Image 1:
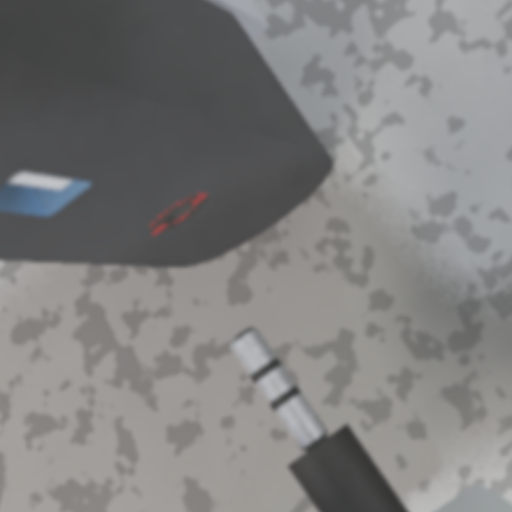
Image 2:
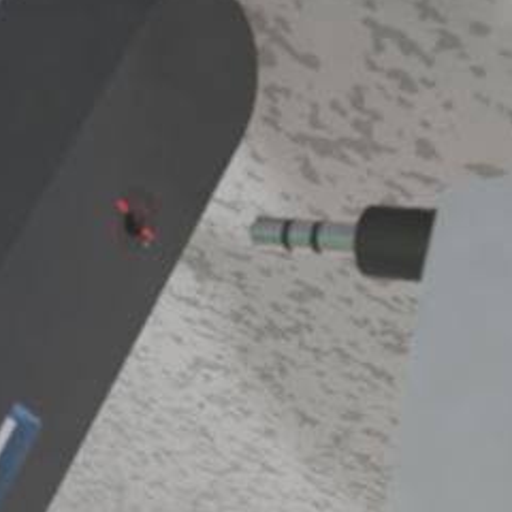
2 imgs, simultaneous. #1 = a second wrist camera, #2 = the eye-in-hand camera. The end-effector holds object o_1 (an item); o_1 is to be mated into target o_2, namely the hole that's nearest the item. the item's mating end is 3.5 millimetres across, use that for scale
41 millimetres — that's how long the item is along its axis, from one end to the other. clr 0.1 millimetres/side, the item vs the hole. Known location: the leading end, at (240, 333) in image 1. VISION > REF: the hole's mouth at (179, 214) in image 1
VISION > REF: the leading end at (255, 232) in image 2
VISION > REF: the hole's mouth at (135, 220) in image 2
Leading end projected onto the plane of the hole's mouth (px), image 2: (155, 213)
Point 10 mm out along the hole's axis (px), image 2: (208, 233)
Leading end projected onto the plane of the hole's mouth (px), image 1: (172, 227)
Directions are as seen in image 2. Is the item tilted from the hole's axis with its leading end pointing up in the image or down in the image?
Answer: Down
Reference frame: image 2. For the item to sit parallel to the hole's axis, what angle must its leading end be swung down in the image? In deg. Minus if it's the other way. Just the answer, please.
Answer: -5
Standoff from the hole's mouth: 1.37 cm
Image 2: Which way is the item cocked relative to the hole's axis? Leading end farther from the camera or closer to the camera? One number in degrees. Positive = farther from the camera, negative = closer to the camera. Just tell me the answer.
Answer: -2
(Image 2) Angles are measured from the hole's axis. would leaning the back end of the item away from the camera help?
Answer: no
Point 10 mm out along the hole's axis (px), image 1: (229, 292)
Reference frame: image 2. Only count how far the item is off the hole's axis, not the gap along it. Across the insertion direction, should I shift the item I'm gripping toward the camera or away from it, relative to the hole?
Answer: I should shift it toward the camera.
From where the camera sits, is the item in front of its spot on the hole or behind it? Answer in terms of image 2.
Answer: behind
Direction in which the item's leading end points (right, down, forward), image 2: [-0.93, -0.09, 0.36]
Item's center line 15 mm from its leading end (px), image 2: (379, 241)
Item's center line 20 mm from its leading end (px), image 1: (350, 492)
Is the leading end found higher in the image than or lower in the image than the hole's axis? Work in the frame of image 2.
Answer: Higher
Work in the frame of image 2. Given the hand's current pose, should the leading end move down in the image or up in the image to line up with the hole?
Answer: Down
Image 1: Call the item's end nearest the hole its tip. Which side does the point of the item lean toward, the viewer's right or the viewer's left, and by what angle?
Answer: The viewer's left, 2°
